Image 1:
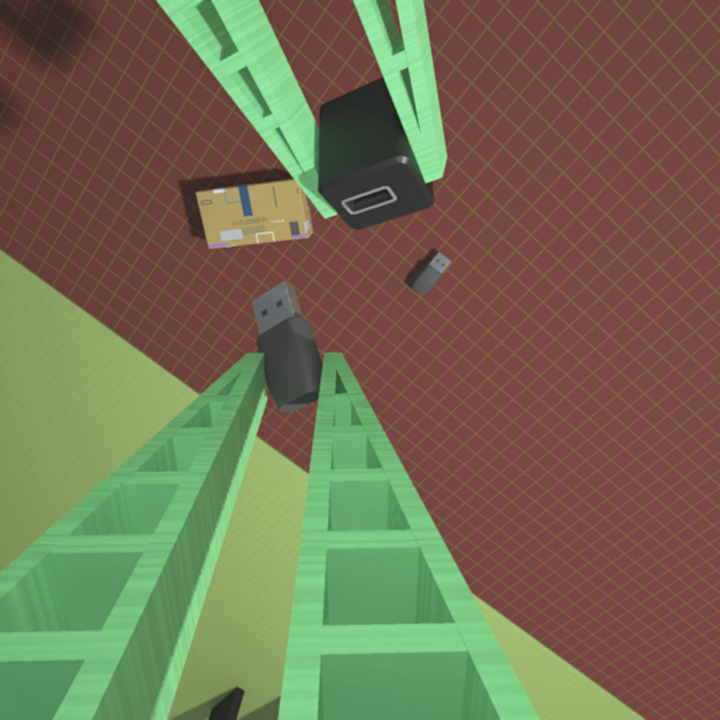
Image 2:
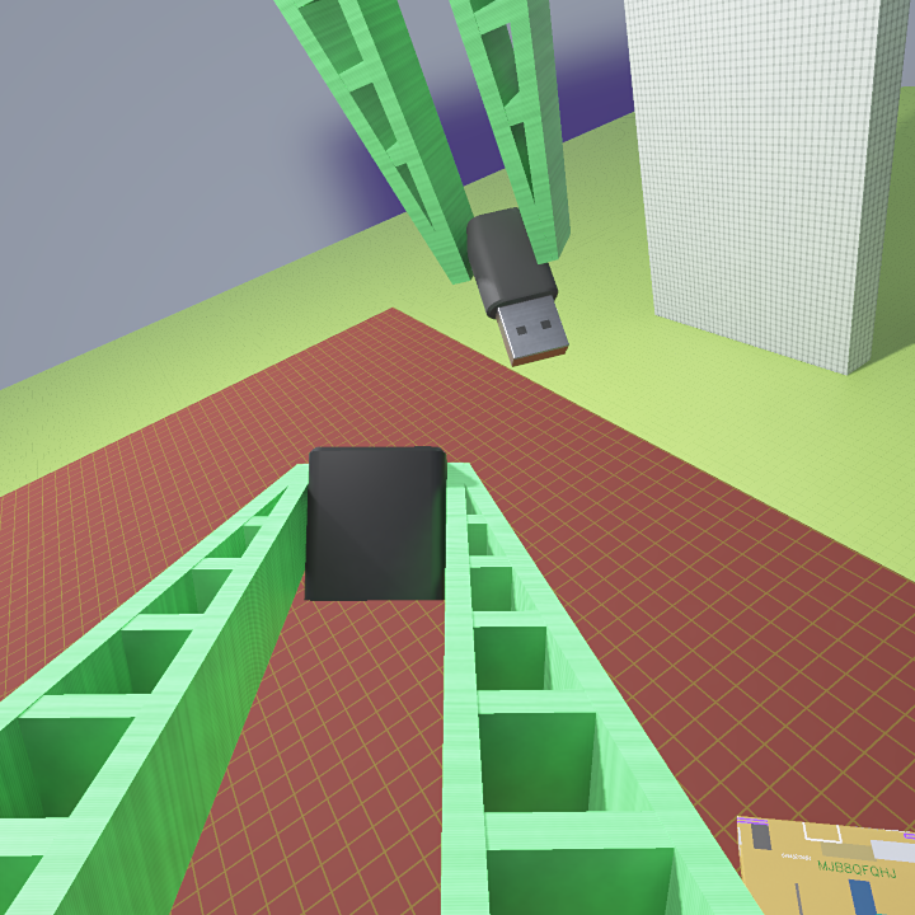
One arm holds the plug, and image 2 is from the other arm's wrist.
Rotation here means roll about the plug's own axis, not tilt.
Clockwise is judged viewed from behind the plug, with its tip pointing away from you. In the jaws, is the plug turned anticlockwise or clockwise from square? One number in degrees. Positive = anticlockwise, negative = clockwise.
32
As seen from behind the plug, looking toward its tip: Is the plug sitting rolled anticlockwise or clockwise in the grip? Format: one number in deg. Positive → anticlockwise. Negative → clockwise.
32
